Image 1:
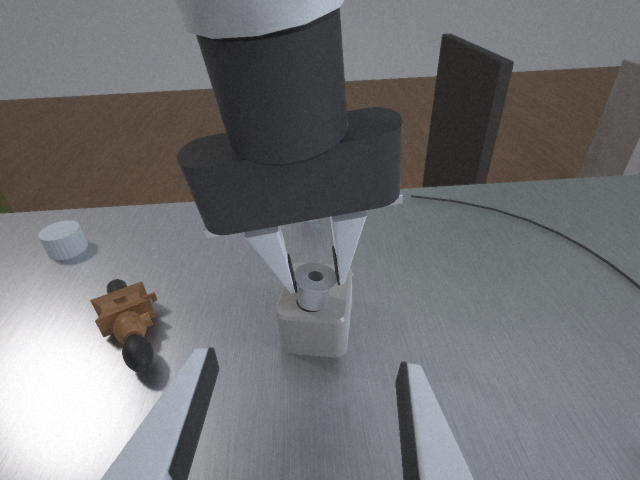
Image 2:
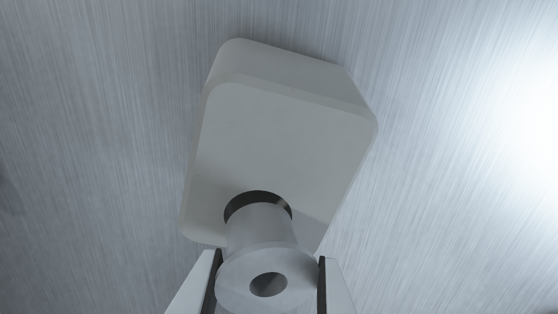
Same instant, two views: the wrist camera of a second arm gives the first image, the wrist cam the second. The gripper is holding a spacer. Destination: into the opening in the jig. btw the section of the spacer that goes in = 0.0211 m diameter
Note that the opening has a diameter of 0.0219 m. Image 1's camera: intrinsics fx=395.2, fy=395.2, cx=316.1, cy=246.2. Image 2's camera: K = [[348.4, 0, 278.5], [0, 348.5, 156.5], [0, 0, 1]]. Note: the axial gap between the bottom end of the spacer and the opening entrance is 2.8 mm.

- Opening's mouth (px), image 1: x=312, y=300
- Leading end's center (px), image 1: x=312, y=299
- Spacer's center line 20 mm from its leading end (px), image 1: x=315, y=277
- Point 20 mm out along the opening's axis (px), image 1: x=310, y=279
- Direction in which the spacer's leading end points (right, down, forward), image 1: [-0.10, 0.81, 0.58]
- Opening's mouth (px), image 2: x=258, y=217
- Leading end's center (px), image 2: x=258, y=227
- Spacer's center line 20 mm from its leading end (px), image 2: x=267, y=280
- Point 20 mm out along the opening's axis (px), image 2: x=256, y=267
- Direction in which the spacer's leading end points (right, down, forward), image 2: [-0.17, -0.54, 0.82]
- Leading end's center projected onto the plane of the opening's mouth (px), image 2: x=259, y=221
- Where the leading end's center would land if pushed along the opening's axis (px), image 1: x=312, y=302
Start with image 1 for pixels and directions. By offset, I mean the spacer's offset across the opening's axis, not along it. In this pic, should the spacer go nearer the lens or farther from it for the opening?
Farther
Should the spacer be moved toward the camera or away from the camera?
away from the camera
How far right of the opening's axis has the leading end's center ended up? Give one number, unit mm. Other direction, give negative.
0.4
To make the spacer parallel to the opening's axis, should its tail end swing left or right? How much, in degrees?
Left, 8°
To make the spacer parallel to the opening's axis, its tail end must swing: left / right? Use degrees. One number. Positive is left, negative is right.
8
